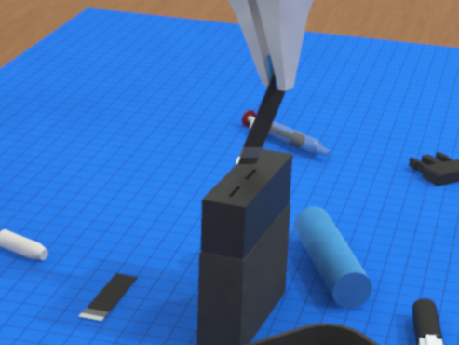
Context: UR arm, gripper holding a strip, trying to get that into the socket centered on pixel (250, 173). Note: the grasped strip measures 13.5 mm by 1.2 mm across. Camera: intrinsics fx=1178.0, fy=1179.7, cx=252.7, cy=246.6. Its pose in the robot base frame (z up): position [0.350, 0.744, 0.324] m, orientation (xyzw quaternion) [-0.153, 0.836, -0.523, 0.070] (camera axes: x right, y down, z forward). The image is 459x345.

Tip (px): (246, 163)
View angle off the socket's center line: 67 degrees
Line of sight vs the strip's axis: 67 degrees
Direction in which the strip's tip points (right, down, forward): [-0.36, 0.82, 0.44]
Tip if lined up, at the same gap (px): (250, 169)
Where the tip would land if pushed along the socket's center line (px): (245, 167)
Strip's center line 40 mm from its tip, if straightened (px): (249, 90)
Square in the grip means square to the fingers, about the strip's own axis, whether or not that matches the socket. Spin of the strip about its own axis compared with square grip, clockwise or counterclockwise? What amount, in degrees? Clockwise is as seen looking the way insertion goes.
Counterclockwise, 3 degrees
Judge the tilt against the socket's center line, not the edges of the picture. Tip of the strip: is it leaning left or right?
Left.
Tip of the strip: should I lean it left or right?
Right.
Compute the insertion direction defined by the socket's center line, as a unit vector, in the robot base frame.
[0.00, 0.00, -1.00]
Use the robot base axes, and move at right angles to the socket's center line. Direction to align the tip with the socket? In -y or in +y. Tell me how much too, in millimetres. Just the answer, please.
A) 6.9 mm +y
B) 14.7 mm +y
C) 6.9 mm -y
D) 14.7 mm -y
A
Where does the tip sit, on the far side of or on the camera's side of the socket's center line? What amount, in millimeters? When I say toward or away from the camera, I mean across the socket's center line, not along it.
Far side, 8.1 mm
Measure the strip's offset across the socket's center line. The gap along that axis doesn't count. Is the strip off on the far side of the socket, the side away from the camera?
Yes
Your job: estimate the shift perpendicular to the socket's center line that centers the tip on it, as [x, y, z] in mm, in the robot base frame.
[-5.0, 6.9, 0.0]
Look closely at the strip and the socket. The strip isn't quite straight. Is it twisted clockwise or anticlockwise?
clockwise
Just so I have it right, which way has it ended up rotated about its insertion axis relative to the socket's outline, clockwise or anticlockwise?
Clockwise
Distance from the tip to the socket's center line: 8.5 mm
